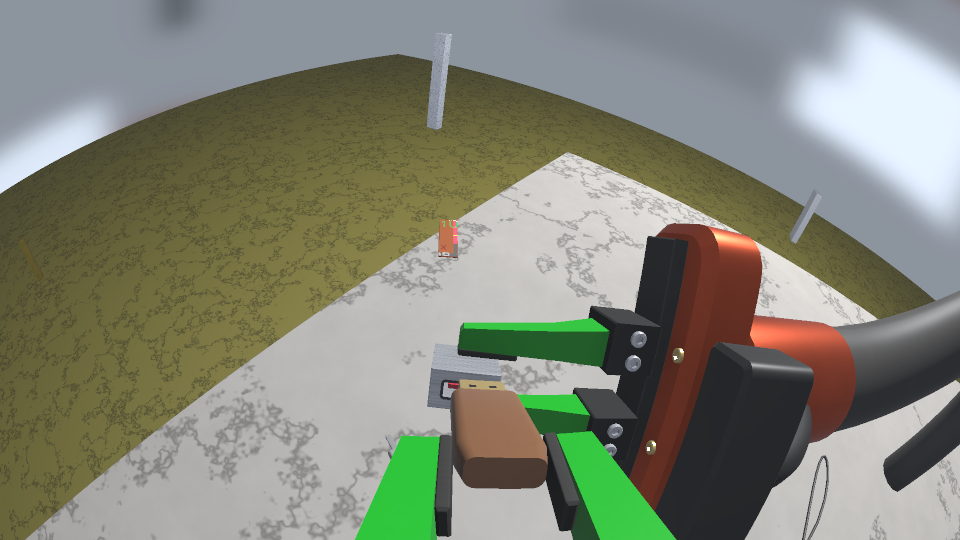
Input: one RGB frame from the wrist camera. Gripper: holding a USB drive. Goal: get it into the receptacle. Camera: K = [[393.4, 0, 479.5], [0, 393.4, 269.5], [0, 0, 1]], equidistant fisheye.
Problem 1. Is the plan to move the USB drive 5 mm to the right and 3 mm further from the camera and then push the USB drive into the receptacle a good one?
No. That move goes the wrong way. Swing the USB drive's rear end 2.0 degrees to the left and 6.5 degrees further from the camera, pivoting on its tip. Twist it 2.4 degrees clockwise, as seen from its rear end. Move the USB drive 5 mm to the left and 3 mm further from the camera. Then push it straight in.
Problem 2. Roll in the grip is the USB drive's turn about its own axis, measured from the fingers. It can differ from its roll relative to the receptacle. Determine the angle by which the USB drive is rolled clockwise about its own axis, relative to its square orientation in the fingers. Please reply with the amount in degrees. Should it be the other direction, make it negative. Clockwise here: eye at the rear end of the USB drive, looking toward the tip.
4.6
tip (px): [480, 388]
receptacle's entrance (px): [464, 391]
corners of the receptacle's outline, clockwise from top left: [444, 382], [486, 386], [483, 400], [442, 396]
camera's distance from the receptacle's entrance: 11.6 cm
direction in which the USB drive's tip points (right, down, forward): [-0.09, -0.01, 1.00]
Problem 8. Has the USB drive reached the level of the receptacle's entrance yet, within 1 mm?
no
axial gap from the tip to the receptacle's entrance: 6 mm
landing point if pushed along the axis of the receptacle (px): [478, 379]
